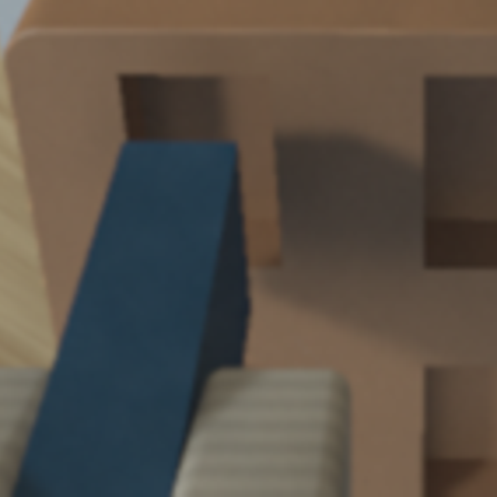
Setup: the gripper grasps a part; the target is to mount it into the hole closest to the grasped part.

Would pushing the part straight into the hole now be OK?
Yes. It's lined up and straight, so slide it straight in.

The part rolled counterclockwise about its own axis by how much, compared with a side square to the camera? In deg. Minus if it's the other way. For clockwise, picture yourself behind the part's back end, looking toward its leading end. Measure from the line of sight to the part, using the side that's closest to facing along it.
13

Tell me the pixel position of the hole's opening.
[203, 175]

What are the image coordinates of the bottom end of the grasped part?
[190, 226]

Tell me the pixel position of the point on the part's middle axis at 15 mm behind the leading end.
[154, 391]

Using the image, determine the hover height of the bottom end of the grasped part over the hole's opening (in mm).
6.1 mm

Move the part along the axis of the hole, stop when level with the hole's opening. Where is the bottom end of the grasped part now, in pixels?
[202, 172]

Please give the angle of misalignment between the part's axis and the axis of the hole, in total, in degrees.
1 degree
